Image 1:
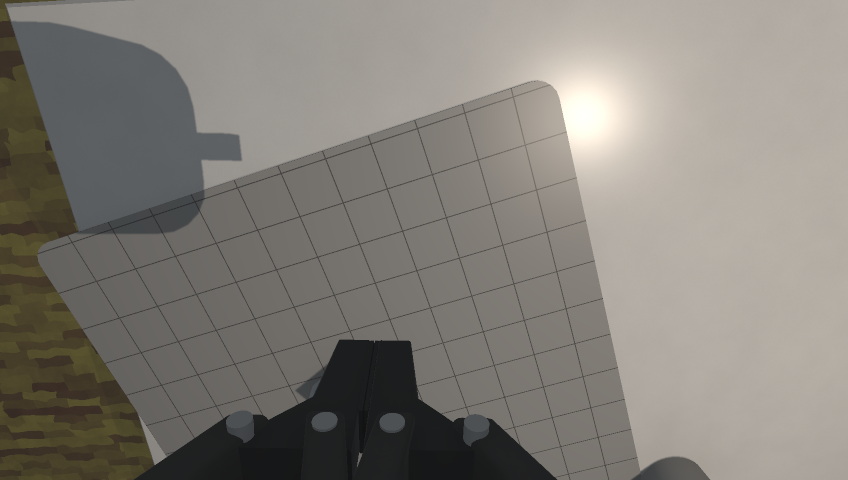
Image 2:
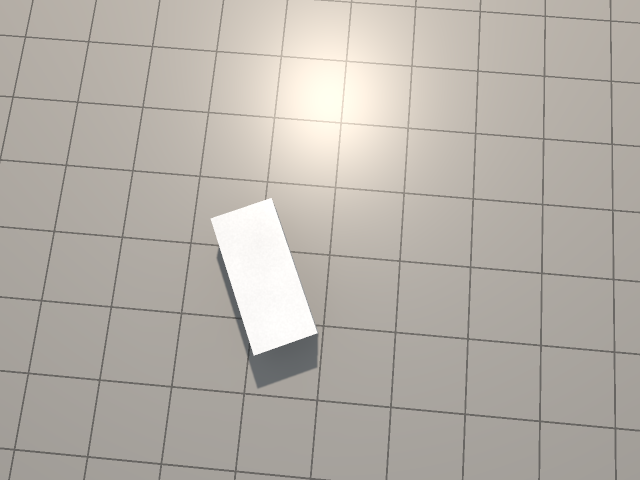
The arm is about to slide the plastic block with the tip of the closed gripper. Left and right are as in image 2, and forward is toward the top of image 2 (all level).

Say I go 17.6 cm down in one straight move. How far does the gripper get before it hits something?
About 17.0 cm
